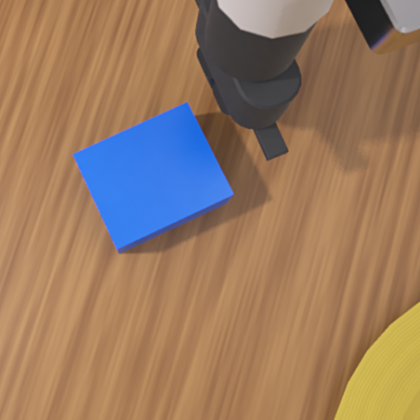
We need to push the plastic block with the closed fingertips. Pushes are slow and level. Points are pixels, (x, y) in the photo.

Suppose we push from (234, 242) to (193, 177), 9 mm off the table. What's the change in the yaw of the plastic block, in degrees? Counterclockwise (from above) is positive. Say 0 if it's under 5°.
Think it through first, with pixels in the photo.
In the photo, it goes mostly up.
The center of mass is at (152, 179).
The push's line passes right of the center of mass.
Pushing up, right of the center of mass, turns it counterclockwise.
Answer: 26
